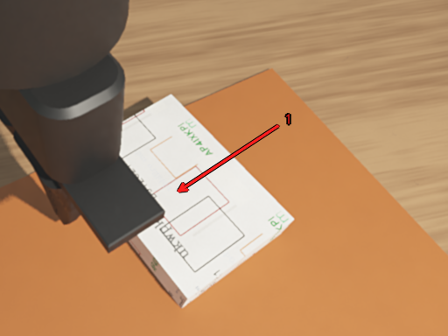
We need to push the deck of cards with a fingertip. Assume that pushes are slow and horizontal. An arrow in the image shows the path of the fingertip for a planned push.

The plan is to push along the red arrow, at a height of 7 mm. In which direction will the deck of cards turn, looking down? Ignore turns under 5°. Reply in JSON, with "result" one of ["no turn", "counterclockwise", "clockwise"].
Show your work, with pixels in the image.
The push goes from (277, 126) to (179, 190).
In the image, it goes mostly left.
The center of mass is at (175, 192).
The push's line passes through the center of mass.
Pushing left, through the center of mass, slides it with almost no turn.
Answer: {"result": "no turn"}
